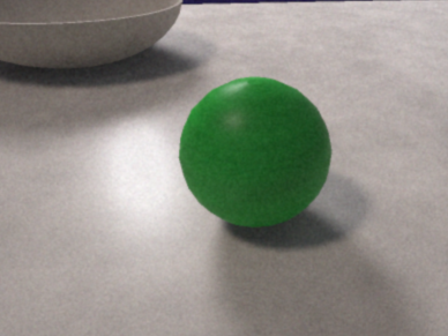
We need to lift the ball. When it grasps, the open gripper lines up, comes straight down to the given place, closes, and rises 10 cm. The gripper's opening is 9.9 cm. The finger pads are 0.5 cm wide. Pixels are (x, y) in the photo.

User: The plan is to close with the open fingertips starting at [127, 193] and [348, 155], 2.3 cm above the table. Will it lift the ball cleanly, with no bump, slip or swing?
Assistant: Yes.
